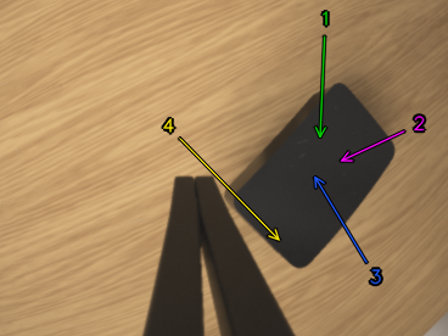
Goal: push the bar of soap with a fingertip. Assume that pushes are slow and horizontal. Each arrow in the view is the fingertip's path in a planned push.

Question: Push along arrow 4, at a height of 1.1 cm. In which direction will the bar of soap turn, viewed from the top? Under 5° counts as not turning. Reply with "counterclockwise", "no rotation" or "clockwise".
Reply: counterclockwise
